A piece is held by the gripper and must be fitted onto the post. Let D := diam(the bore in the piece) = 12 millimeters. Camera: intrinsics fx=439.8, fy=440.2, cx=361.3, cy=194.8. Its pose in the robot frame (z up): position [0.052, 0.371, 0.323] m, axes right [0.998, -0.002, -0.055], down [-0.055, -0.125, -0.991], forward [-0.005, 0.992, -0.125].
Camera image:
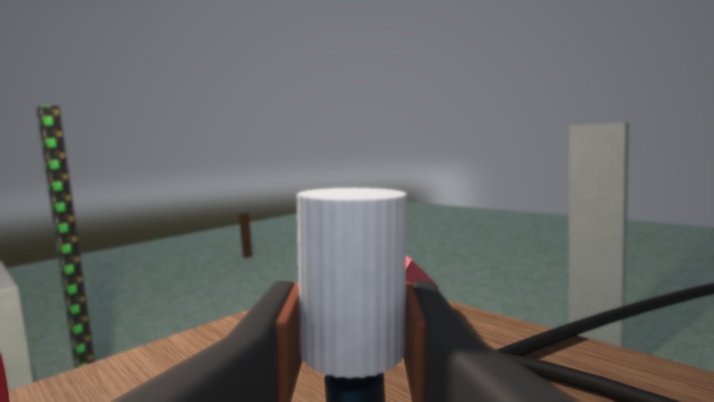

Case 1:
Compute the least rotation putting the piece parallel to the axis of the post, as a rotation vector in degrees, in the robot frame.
[1, -3, 0]
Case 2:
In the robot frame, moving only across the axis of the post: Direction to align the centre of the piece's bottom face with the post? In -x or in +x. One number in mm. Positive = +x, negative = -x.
0
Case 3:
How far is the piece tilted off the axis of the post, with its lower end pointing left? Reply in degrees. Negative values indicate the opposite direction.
3.2
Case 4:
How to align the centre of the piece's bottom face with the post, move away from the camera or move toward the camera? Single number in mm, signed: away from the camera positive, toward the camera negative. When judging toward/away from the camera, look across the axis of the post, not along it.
0
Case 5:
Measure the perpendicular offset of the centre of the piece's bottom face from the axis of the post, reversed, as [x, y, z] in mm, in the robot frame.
[0.0, 0.2, 0.0]
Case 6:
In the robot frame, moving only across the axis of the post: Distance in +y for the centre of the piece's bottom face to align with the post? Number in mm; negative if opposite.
0
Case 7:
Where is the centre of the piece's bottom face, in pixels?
(352, 350)
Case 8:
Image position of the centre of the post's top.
(354, 375)
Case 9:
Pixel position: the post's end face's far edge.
(353, 360)
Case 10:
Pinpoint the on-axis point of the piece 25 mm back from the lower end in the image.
(352, 206)
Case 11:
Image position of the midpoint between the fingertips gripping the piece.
(353, 316)
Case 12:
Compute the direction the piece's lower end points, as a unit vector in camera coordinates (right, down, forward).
[0.00, 0.99, 0.11]
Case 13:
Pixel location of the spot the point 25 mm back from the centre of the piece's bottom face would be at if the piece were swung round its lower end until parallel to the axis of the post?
(343, 206)
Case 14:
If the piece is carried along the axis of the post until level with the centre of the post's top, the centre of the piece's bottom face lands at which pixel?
(354, 375)
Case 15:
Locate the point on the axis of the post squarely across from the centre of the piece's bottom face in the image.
(352, 349)
